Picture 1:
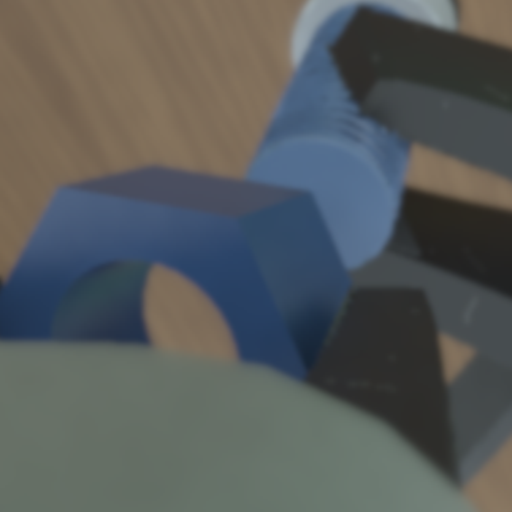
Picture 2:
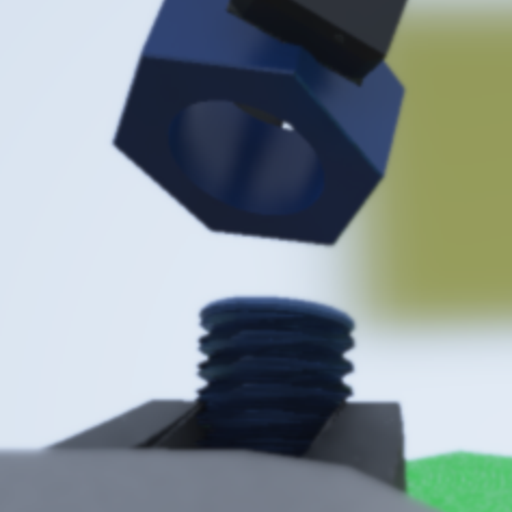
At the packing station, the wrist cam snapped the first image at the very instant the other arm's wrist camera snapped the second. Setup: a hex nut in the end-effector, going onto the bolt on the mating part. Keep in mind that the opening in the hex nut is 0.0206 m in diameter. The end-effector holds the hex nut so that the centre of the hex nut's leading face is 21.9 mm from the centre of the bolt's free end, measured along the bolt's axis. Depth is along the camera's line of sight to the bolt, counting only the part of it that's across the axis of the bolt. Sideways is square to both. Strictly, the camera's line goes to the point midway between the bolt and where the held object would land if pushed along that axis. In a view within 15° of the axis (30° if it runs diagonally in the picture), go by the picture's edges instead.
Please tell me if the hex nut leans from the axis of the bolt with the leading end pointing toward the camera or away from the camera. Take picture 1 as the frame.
away

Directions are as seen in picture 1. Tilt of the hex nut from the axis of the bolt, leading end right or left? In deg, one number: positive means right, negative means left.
19

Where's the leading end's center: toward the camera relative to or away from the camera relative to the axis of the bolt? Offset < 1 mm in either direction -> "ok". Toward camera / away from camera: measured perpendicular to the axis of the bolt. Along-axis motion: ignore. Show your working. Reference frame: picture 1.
Picture 1: leading end at (227, 319), bolt at (317, 208)
Picture 2: leading end at (247, 162), bolt at (279, 315)
Let g be the gap along the axis, d the offset away from picture 1's camera, and s the offset to the right in picture 1
s ≈ -5.0 mm
In picture 1 it looks 15.1 mm out along the axis: 0.48 g + 0.87 d + 0.03 s = 15.1
In picture 2 it looks 20.0 mm out along the axis: 0.97 g - 0.02 d + 0.24 s = 20.0
Solving: g = 22.0 mm, d = 5.4 mm
Final answer: away

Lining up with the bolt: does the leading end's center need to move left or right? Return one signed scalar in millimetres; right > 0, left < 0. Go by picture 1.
5.0
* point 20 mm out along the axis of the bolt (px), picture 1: (288, 289)
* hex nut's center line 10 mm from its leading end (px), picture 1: (180, 343)
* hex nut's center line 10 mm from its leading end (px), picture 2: (265, 108)
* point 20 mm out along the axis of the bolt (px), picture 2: (285, 164)
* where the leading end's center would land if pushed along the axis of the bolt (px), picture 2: (240, 322)
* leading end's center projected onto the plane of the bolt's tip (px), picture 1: (266, 227)

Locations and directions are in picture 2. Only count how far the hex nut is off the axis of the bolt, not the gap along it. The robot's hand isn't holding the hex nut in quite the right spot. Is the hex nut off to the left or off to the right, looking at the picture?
It's off to the left.

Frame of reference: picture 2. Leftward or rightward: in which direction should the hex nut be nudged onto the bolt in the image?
Rightward
